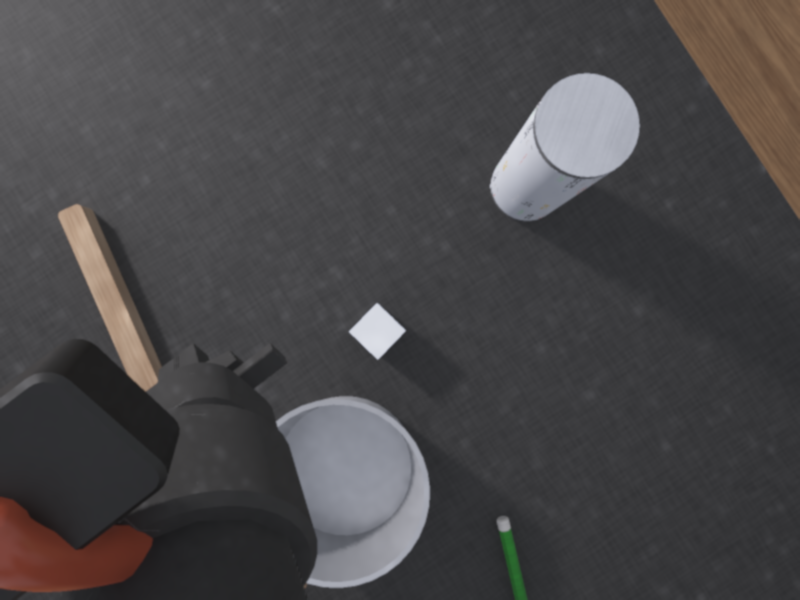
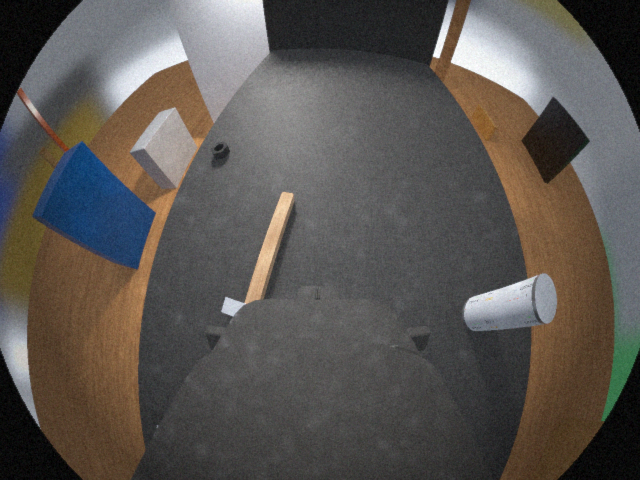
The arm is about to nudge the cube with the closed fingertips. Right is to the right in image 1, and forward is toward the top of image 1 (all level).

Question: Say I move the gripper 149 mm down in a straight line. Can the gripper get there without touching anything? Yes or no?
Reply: No
